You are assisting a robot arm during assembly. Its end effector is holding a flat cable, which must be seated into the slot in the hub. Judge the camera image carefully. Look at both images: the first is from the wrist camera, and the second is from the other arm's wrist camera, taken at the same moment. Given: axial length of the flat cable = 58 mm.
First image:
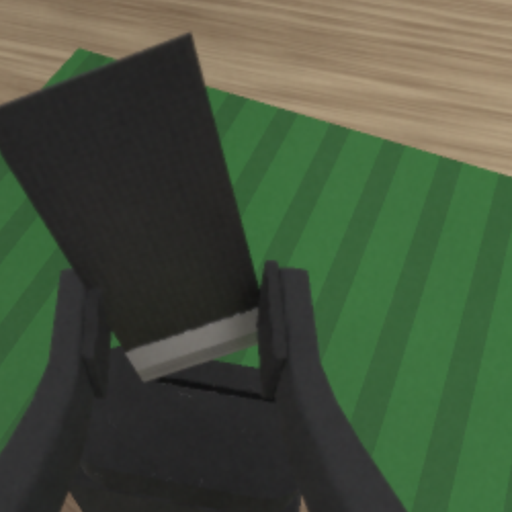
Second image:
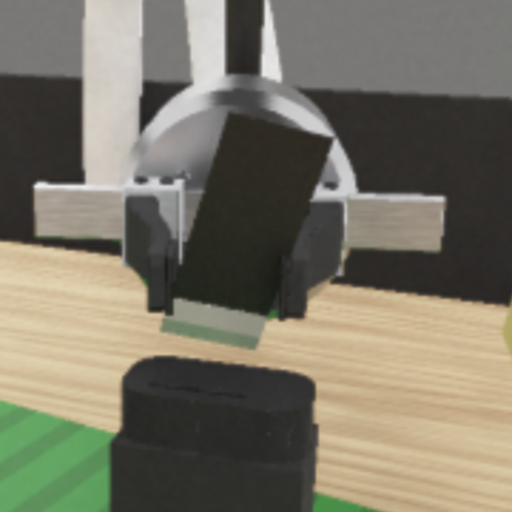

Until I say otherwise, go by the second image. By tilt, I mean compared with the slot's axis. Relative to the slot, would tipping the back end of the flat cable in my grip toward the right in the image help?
No
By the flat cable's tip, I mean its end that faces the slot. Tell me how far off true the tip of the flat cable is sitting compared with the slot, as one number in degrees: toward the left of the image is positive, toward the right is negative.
15°
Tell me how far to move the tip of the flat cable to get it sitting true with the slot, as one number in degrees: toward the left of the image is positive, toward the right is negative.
-15°
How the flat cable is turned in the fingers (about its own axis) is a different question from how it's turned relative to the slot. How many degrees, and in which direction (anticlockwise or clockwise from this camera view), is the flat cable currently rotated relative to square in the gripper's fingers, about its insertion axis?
11°, anticlockwise
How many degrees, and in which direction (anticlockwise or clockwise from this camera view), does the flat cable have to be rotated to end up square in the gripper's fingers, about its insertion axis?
11°, clockwise
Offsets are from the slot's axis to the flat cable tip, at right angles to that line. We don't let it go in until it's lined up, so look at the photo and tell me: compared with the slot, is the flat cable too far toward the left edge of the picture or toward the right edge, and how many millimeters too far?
Toward the right edge, 2.8 mm
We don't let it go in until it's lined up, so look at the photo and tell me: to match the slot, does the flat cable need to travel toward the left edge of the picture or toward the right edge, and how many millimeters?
Toward the left edge, 2.8 mm
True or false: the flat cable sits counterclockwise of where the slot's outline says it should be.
True.
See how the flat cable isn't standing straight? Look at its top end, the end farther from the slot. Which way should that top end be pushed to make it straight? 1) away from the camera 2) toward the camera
1
